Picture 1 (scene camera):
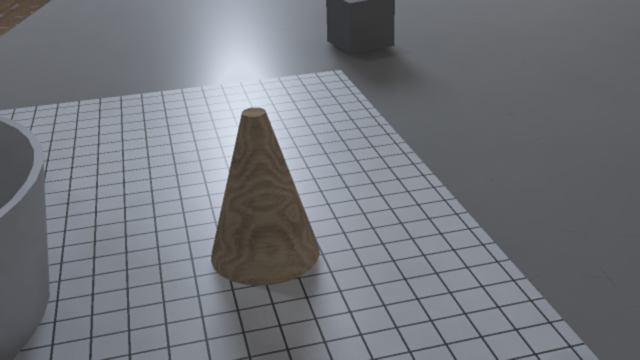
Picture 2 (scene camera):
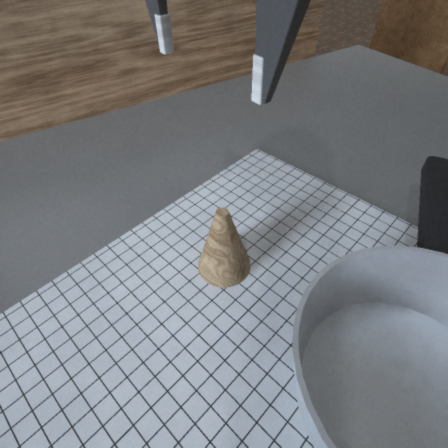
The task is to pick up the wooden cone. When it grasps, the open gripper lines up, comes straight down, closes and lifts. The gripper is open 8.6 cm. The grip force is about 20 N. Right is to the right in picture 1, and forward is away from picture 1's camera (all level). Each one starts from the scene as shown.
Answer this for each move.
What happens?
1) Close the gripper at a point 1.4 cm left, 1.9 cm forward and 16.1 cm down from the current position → It slips out as the fingers close.
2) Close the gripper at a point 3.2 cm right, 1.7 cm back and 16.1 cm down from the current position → A finger hits the wooden cone on the way in.
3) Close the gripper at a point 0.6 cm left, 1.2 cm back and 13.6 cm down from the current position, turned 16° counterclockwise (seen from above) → It slips out as the fingers close.
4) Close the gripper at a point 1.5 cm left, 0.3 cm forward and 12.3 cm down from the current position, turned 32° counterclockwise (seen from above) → It's held firmly, and lifts cleanly.
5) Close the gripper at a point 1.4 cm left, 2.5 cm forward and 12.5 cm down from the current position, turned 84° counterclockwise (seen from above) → It's held firmly, and lifts cleanly.
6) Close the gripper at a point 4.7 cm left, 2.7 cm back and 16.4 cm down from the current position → A finger hits the pan on the way in.
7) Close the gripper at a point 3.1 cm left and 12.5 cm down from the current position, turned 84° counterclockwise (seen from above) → The fingers miss it, and close on air.
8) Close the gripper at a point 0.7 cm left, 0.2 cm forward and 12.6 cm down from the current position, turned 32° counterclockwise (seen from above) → It's held firmly, and lifts cleanly.
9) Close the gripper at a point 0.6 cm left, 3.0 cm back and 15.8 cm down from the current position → The fingers miss it, and close on air.
